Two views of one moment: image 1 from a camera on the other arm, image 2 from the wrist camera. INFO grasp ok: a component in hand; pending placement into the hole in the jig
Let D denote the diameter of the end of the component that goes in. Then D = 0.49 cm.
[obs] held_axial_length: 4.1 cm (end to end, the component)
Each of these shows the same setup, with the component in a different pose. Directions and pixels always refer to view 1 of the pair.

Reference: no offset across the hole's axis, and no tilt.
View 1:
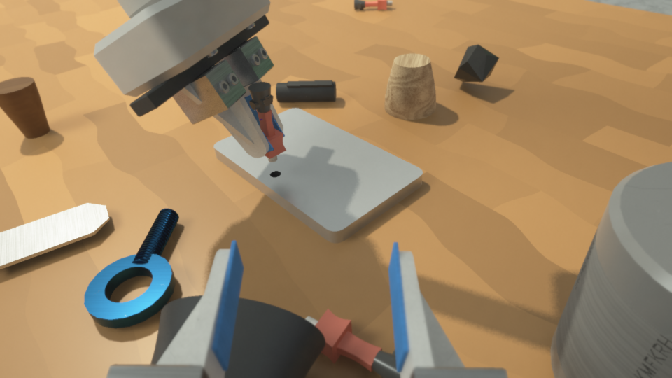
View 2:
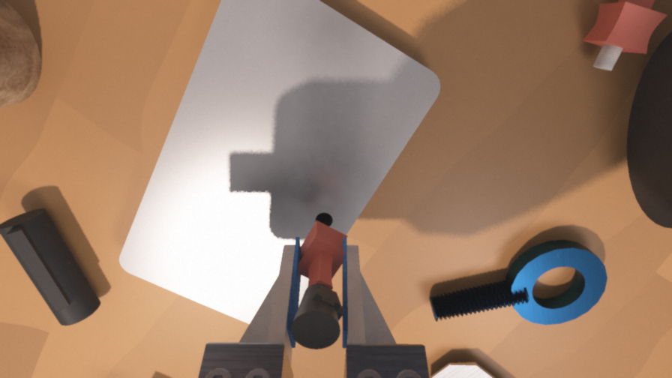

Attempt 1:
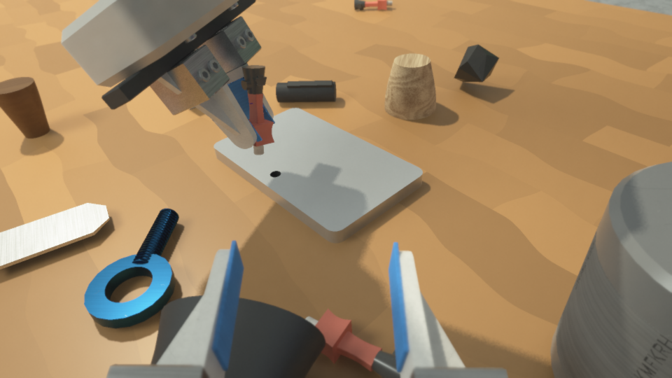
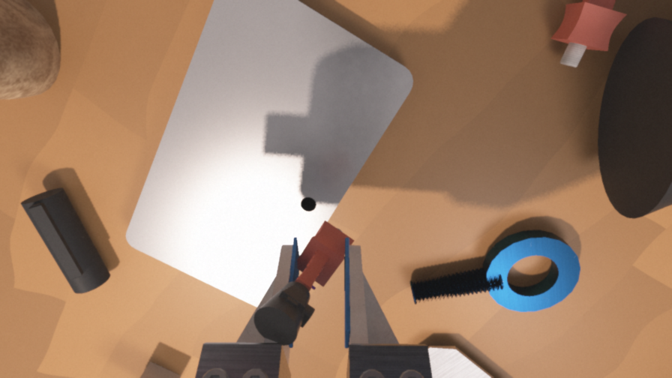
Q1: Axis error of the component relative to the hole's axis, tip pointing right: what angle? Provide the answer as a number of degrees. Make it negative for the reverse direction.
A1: -7

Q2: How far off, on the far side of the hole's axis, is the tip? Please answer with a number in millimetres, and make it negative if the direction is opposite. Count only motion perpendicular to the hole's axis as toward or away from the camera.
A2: -10

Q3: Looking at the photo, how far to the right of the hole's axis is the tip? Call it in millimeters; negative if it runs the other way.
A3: -6
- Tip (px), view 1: (259, 153)
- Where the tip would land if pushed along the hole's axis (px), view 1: (265, 187)
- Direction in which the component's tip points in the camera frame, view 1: [-0.01, 0.92, 0.39]

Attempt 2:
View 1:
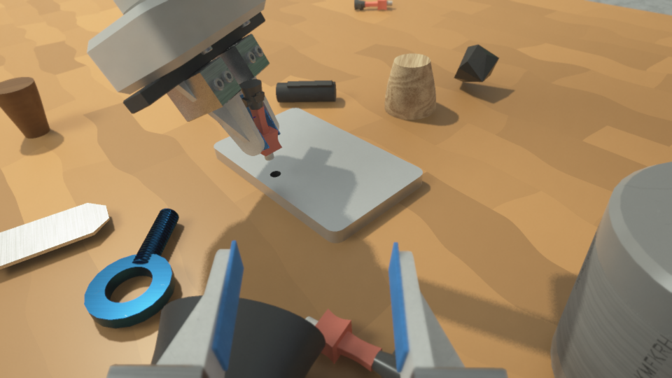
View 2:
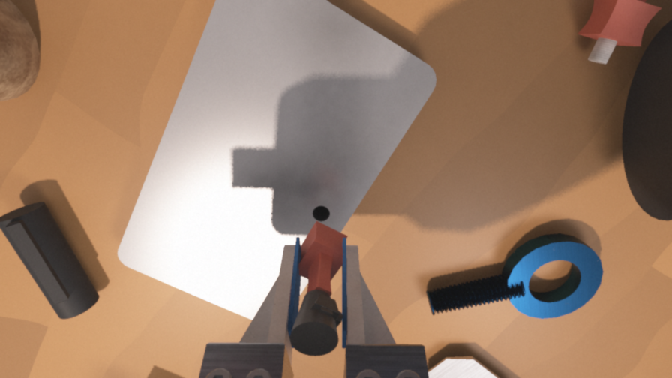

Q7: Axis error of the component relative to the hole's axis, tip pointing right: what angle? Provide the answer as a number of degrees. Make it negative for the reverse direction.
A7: 3

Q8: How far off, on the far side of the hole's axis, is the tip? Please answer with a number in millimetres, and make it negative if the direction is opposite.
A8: 0

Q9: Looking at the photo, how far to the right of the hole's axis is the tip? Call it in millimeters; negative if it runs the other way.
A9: -1
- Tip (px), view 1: (269, 158)
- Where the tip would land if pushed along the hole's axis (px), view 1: (272, 174)
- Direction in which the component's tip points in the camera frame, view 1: [0.13, 0.80, 0.58]

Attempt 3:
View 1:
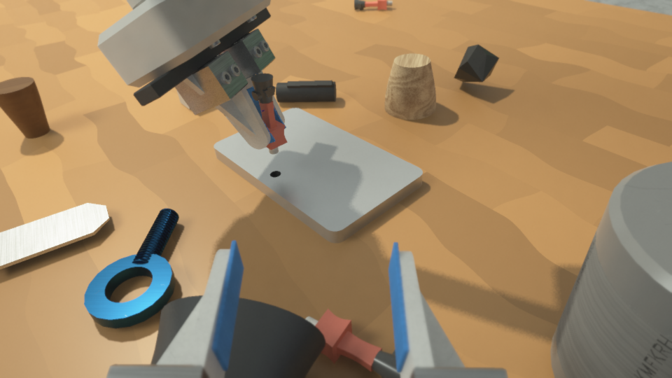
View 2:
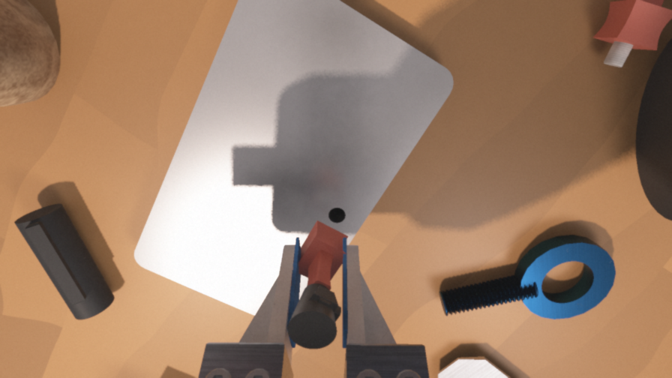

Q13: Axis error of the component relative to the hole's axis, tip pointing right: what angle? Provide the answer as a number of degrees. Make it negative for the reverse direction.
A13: -1

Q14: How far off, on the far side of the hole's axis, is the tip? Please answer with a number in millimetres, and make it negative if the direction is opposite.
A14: 4

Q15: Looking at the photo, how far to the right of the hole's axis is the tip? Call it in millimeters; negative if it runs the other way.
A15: 1
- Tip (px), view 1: (274, 151)
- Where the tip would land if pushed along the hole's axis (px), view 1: (277, 169)
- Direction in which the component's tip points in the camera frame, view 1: [0.06, 0.81, 0.59]
